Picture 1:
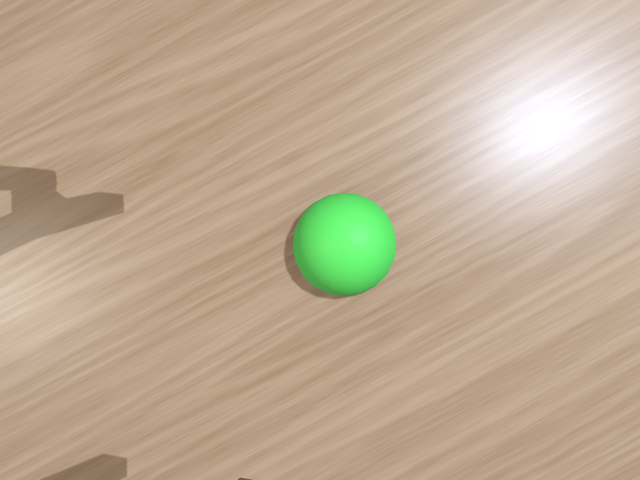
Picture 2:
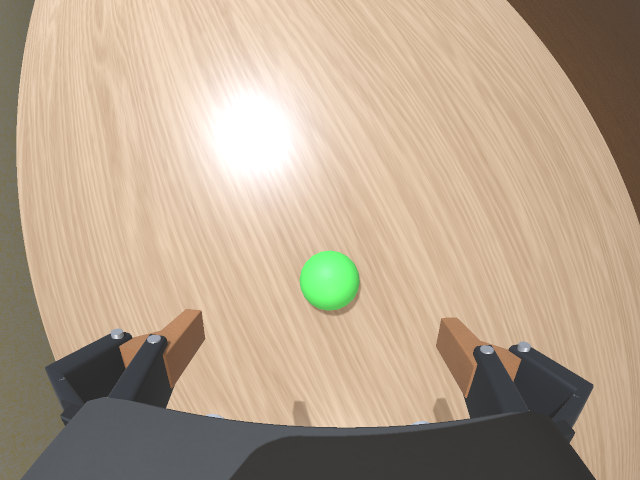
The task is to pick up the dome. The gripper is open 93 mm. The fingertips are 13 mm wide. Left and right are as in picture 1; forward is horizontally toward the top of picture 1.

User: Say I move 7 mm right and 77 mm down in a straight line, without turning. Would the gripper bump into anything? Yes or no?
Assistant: No
